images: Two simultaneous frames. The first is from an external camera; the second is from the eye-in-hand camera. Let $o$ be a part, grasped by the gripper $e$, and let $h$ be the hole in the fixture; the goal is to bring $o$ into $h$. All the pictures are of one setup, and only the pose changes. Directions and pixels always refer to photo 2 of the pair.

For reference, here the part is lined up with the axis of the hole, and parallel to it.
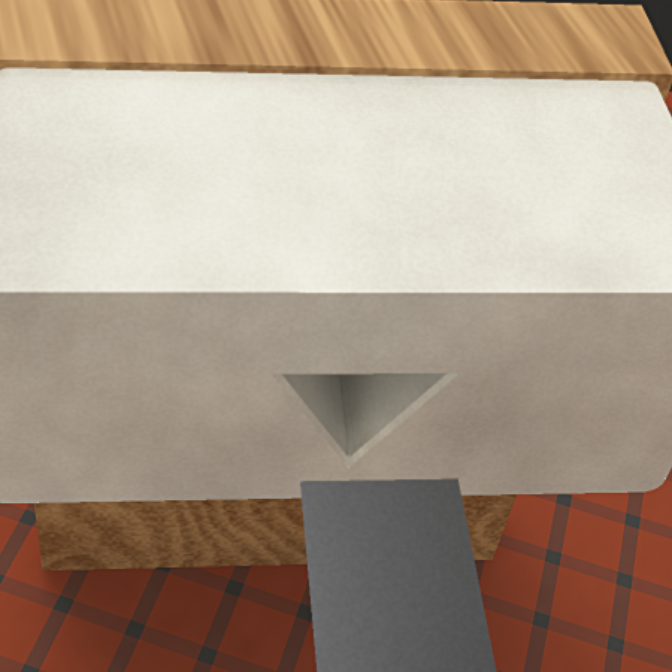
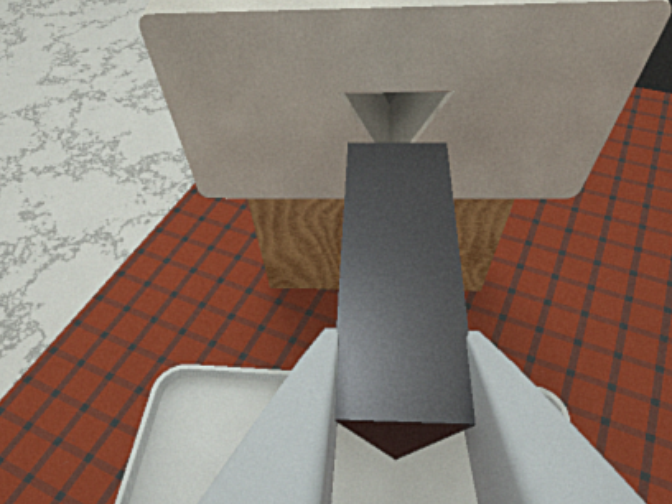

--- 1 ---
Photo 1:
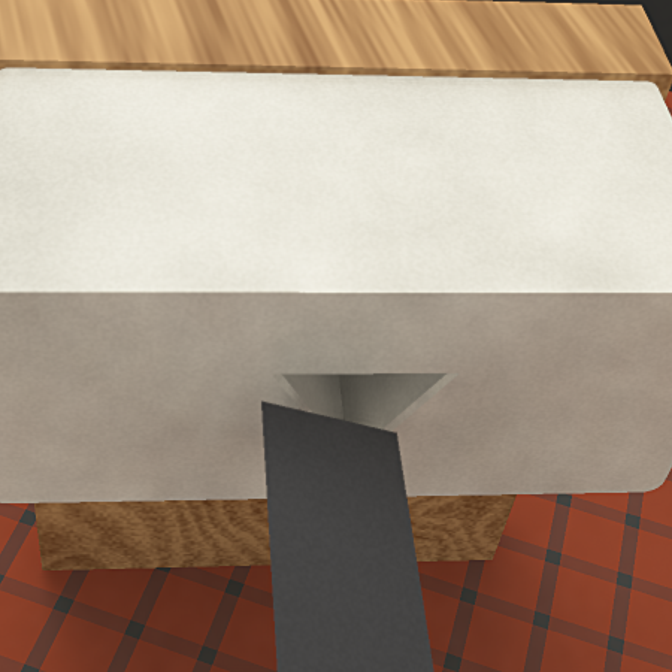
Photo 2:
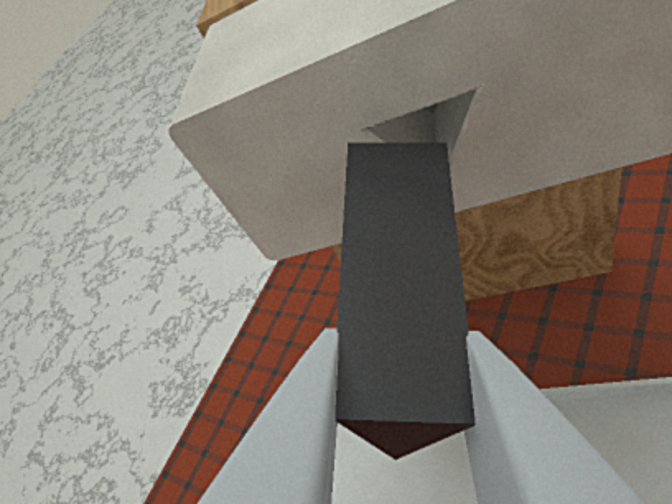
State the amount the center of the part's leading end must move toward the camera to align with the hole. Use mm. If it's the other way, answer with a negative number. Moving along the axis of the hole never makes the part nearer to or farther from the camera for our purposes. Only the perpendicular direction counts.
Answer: 2.2
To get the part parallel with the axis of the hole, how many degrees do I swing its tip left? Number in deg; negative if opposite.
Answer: 0
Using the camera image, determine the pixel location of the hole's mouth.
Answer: (427, 139)
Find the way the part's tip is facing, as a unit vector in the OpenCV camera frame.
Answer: [0.06, -0.86, 0.51]

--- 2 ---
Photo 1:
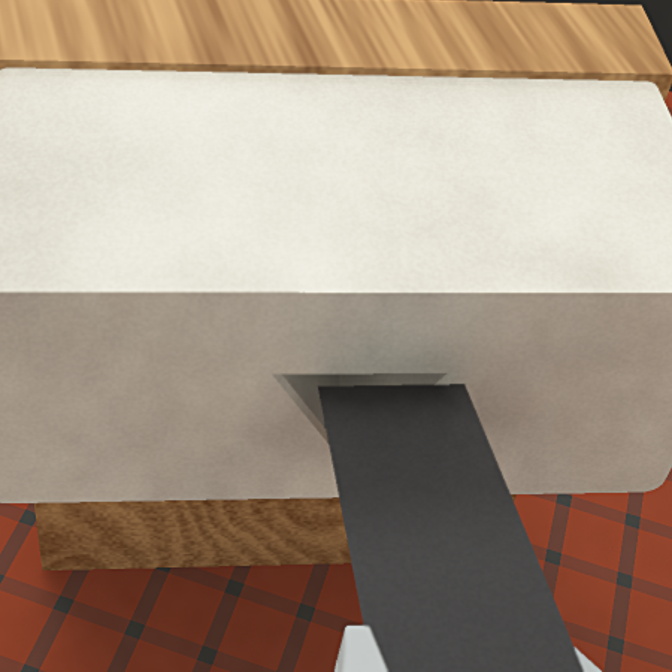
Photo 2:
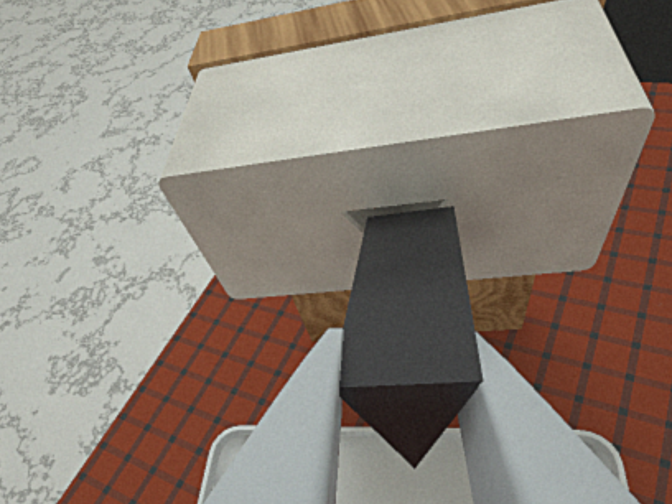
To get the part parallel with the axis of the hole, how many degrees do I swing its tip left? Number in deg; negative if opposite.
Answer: 2
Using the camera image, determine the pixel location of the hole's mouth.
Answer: (395, 228)
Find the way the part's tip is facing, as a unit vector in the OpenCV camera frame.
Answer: [0.15, -0.60, 0.78]
